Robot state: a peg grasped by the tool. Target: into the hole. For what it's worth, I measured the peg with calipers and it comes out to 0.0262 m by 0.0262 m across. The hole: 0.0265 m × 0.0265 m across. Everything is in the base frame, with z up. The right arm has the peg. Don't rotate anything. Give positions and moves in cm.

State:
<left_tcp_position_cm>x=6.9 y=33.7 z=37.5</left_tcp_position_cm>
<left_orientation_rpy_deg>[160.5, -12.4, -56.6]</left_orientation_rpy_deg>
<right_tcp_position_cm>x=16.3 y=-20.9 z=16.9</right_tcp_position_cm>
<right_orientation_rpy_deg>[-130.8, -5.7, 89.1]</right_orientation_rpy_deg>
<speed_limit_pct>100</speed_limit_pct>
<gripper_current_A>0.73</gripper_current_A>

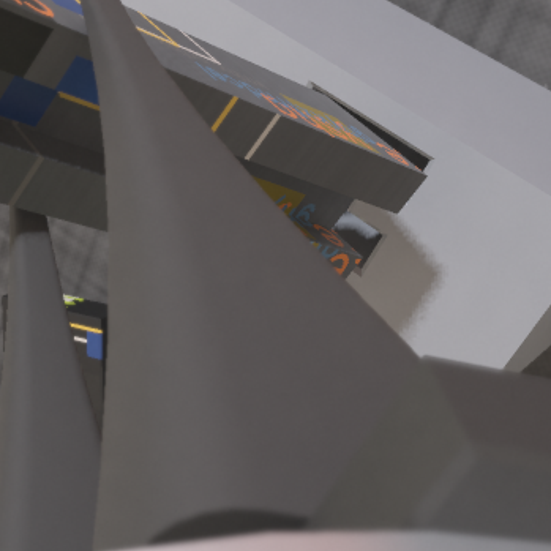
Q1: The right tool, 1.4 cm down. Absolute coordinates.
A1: x=16.3 y=-20.9 z=15.5
